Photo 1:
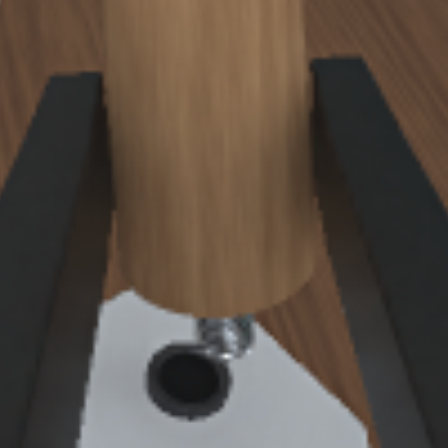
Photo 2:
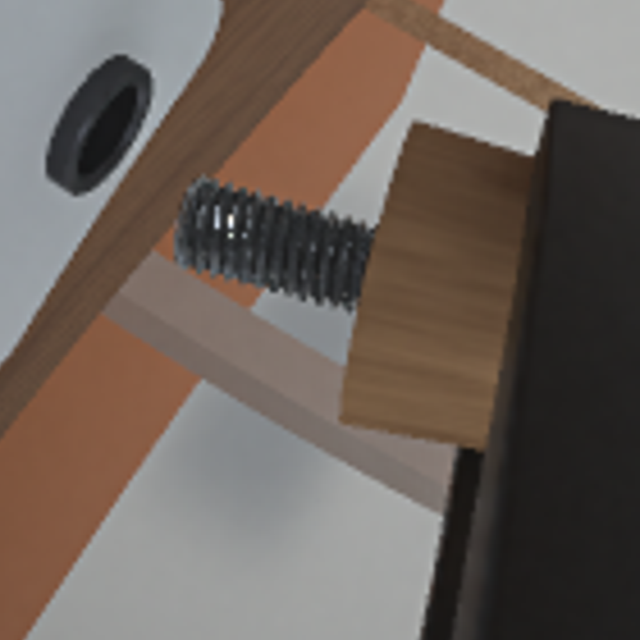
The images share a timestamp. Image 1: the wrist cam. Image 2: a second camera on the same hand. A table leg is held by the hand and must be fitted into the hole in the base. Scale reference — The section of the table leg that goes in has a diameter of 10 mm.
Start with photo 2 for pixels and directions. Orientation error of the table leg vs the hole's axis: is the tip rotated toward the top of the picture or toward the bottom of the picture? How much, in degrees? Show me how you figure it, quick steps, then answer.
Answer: Tip at (188, 220)
20 mm back along its center line: (375, 271)
If it were straight, that would be at (355, 321)
The difference has a component of 53.7 px toward the top of the picture
At about 9.87 px/mm, that's 53.7 / 9.87 = 5.4 mm
Its back end leans asin(5.4 / 20) = 16° that way, so its tip points toward the bottom of the picture
=> down, 16°

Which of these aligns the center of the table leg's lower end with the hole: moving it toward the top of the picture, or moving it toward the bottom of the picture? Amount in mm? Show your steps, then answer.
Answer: Tip at (188, 220), hole at (113, 134)
Gap along the axis ≈ 10.9 mm
Pushed straight in, it lands at (104, 166)
Its miss has a component of 31.5 px toward the bottom of the picture
Scale that way ≈ 9.64 px/mm
Offset = 31.5 / 9.64 = 3.3 mm
=> up, 3.3 mm

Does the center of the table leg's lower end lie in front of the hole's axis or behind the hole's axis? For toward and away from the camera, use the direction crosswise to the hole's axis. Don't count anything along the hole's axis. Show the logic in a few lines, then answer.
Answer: Photo 2: tip at (188, 220), hole at (113, 134)
Photo 1: tip at (225, 340), hole at (189, 374)
Let g be the gap along the axis, d the offset away from photo 2's camera, and s the offset downward in photo 2
s ≈ 3.3 mm
In photo 2 it looks 11.2 mm out along the axis: 0.94 g + 0.34 d - 0.01 s = 11.2
In photo 1 it looks 7.1 mm out along the axis: 0.57 g + 0.73 d - 0.38 s = 7.1
Solving: g = 10.9 mm, d = 2.9 mm
=> behind
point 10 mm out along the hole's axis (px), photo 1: (198, 342)
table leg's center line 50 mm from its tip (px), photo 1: (207, 84)
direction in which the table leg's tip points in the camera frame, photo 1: [0.05, 0.88, 0.47]
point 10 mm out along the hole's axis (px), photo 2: (191, 184)
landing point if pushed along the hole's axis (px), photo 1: (214, 376)
